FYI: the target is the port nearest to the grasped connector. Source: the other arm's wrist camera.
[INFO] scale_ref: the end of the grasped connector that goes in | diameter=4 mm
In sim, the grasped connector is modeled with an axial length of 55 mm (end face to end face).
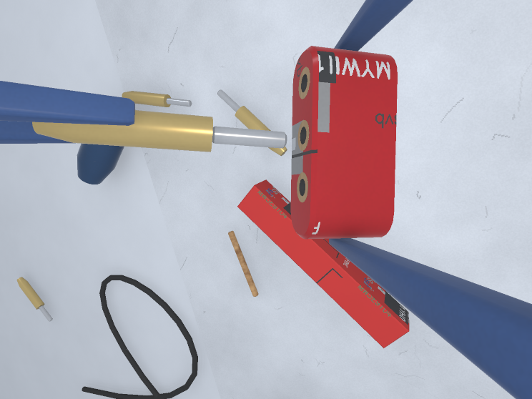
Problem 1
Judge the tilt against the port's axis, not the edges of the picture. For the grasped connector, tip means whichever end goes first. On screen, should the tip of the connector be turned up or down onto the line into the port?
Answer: up
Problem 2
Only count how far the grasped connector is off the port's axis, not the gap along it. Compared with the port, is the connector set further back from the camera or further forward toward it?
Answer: Further forward
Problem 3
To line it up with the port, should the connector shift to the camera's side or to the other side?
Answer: the other side
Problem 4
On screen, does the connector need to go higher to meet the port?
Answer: Yes
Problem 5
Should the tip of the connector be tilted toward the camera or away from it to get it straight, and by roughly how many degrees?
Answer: Away from the camera, 2°
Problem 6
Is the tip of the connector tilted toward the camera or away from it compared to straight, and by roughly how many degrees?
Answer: Toward the camera, 2°
